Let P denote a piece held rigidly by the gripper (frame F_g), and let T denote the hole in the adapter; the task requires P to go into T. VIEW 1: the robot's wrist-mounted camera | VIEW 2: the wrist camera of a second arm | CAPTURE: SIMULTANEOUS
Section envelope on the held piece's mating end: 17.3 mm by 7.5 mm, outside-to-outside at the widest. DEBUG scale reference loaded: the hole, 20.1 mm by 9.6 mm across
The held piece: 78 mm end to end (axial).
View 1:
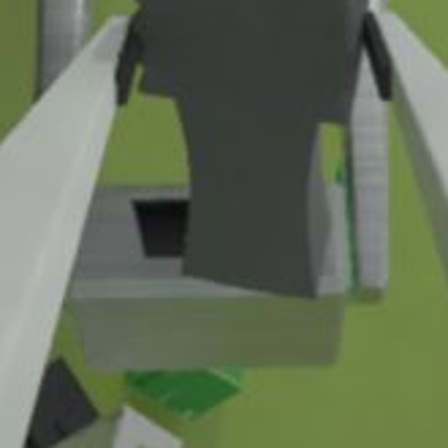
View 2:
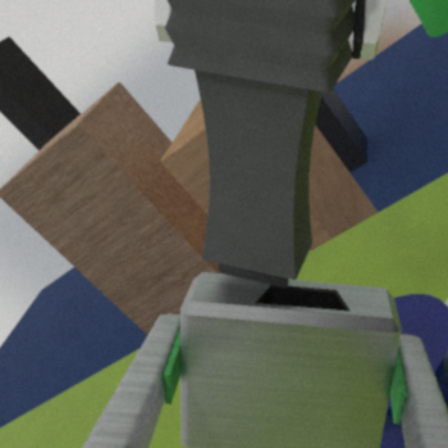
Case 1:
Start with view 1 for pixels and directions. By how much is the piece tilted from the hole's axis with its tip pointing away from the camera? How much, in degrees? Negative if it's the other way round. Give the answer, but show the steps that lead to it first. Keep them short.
Tip at (257, 272)
50 mm back along its center line: (255, 58)
If it were straight, that would be at (254, 130)
The difference has a component of 77.4 px away from the camera
At about 6.34 px/mm, that's 77.4 / 6.34 = 12.2 mm
Its tail end leans asin(12.2 / 50) = 14° that way, so its tip points toward the camera
Final answer: -14

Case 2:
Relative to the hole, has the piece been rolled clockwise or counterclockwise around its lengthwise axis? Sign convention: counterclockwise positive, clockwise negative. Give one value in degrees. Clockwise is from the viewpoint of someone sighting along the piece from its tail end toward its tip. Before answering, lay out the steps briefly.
Across its tip, its midline runs from (211, 264) to (303, 280)
Matched to the hole, that would run from (209, 273) to (304, 271)
So it's rolled about 13° clockwise
Final answer: -13

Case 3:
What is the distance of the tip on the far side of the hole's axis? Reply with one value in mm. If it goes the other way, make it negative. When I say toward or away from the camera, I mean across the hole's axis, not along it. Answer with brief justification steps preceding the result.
View 1: tip at (257, 272), hole at (191, 227)
View 2: tip at (257, 272), hole at (303, 296)
Let g be the gap along the axis, d the offset away from view 1's camera, and s the offset to the right in view 1
s ≈ 10.7 mm
In view 1 it looks -8.6 mm out along the axis: 0.4 g + 0.91 d - 0.05 s = -8.6
In view 2 it looks 4.9 mm out along the axis: 0.9 g - 0.44 d - 0.04 s = 4.9
Solving: g = 1.3 mm, d = -9.4 mm
Final answer: -9.4

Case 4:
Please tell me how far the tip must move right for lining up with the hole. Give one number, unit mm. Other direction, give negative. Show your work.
Tip at (257, 272), hole at (191, 227)
Gap along the axis ≈ 1.3 mm
Pushed straight in, it lands at (257, 275)
Its miss has a component of 62.8 px right
Scale that way ≈ 5.84 px/mm
Offset = 62.8 / 5.84 = 10.8 mm
Final answer: -10.8

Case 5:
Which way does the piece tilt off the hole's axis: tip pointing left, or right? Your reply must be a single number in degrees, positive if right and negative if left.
-1

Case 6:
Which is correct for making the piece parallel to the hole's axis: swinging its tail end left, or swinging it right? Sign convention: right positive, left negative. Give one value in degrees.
-1
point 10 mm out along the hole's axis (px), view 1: (188, 202)
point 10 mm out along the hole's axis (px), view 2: (307, 256)
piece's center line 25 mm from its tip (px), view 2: (260, 180)
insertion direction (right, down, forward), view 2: [-0.08, 0.89, 0.45]
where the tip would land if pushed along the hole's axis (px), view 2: (257, 277)
